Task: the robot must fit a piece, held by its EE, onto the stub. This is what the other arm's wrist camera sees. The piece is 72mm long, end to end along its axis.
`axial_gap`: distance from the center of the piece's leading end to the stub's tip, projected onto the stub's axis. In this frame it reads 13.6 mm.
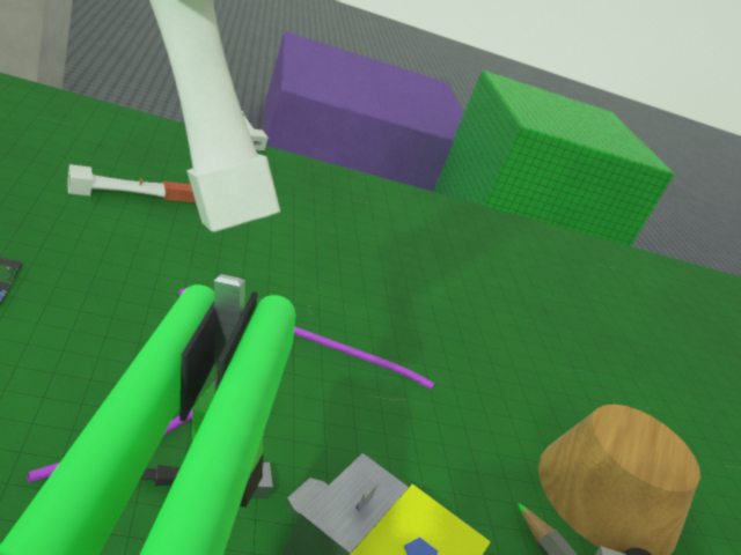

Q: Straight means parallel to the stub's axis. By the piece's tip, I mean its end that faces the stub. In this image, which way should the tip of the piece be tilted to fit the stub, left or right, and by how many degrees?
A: Left, 15 degrees
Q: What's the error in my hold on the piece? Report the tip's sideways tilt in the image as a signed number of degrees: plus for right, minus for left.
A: 15°
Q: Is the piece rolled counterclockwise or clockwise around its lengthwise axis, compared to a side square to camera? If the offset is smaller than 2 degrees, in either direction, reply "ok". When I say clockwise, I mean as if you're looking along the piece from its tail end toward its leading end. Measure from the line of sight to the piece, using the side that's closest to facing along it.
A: counterclockwise
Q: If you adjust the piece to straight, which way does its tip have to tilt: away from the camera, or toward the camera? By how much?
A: Away from the camera, 12 degrees
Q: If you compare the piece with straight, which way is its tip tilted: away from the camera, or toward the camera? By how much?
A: Toward the camera, 12 degrees
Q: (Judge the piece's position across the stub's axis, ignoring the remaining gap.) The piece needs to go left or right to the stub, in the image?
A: Left
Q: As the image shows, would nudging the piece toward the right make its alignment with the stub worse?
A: Yes
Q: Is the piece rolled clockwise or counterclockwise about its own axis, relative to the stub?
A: counterclockwise
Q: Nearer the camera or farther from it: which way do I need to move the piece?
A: Farther from it.
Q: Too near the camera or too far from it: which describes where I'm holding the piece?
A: Too near the camera.
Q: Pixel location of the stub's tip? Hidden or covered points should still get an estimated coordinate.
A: (229, 277)
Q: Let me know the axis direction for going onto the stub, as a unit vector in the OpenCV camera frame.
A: [-0.10, 0.87, 0.48]
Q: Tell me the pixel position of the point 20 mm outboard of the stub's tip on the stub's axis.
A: (230, 184)
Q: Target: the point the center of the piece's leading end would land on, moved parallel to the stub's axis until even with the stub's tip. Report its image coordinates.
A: (240, 279)
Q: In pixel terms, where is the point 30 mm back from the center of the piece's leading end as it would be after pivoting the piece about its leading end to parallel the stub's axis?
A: (243, 58)
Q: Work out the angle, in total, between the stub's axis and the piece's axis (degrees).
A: 19 degrees
